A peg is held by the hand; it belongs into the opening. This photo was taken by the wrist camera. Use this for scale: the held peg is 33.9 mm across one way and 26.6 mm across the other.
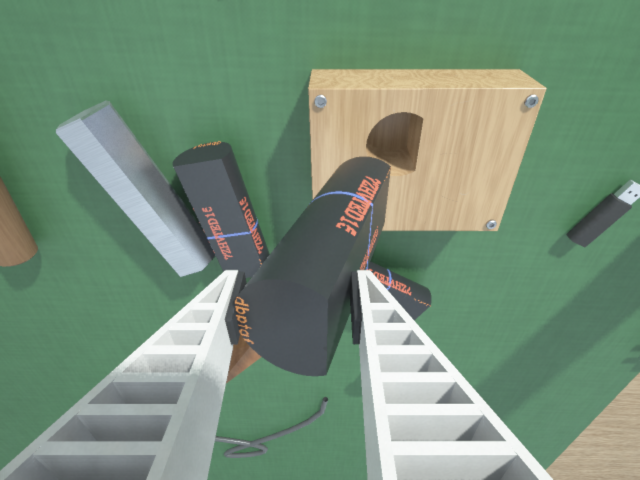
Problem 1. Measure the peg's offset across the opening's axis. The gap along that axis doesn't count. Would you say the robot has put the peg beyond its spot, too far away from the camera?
Yes
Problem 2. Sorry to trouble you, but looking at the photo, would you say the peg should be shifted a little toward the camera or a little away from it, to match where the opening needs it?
toward
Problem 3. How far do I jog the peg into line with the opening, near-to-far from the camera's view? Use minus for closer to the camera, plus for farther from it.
-1.3 mm
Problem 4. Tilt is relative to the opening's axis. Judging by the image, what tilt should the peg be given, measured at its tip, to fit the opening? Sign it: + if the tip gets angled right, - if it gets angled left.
-15°
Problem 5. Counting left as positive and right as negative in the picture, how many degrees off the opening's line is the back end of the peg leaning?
15°
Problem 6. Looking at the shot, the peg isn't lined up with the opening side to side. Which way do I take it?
Right
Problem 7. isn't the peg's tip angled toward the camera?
no
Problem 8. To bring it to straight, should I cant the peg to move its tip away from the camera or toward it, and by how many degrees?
Tip toward the camera, 10°
